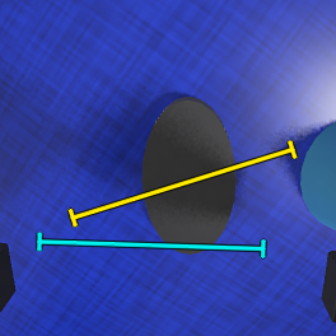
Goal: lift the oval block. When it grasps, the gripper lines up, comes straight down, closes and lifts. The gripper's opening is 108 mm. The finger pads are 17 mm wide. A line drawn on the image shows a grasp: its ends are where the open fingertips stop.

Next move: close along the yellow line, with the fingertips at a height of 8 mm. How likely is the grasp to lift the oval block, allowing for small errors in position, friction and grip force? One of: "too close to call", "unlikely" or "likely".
likely
